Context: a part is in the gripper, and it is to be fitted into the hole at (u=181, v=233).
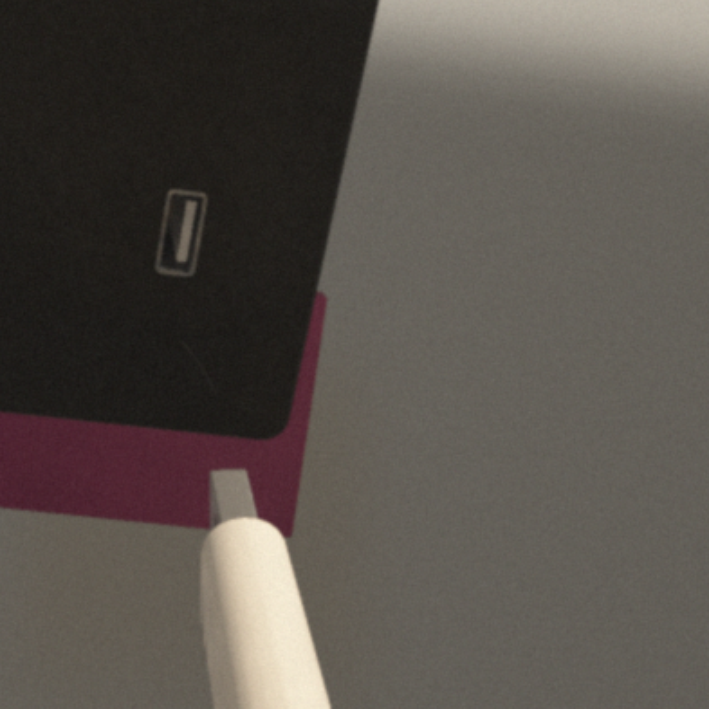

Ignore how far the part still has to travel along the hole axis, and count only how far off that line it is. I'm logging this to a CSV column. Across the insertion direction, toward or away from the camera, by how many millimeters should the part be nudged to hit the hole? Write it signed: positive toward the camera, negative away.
25.5
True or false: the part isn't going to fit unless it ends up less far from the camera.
True
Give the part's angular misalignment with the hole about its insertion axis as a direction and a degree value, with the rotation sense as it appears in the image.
anticlockwise 9 deg
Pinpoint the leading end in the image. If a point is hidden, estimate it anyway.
(227, 509)
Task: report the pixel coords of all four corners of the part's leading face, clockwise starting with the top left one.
(209, 469), (245, 468), (244, 549), (209, 550)
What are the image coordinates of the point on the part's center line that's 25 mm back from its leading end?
(262, 678)
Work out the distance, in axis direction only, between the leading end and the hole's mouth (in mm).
27.0 mm
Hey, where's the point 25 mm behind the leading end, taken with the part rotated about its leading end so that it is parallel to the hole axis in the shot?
(262, 680)
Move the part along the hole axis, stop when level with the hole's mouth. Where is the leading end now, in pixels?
(201, 385)
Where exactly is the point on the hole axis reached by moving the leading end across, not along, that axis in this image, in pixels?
(203, 331)
